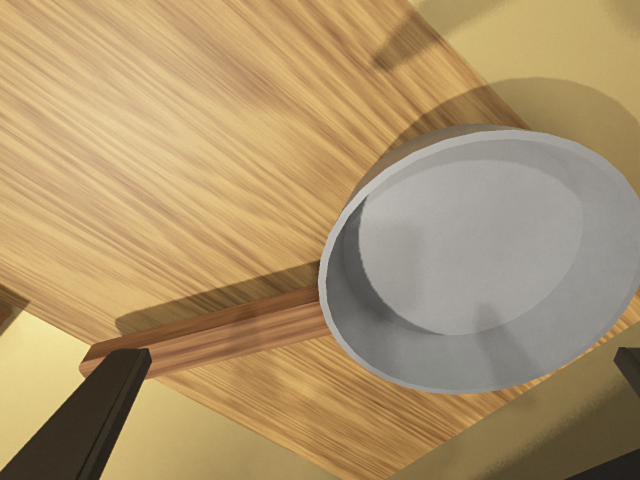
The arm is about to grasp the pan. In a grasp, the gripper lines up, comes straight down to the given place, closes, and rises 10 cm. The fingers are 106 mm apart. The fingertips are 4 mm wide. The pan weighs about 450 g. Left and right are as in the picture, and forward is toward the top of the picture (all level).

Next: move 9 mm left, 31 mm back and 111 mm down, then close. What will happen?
It swings in the fingers, since they grip too far from its center of mass.

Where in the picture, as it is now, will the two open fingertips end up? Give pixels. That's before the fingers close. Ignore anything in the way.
(222, 230) and (448, 228)

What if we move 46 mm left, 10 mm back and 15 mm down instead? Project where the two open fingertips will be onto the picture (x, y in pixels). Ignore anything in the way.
(9, 340) and (399, 338)

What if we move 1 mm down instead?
(152, 351) and (613, 350)

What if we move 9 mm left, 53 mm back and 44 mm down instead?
(193, 371) and (480, 371)

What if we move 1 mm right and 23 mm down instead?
(181, 293) and (573, 291)

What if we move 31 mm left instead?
(19, 351) and (476, 350)
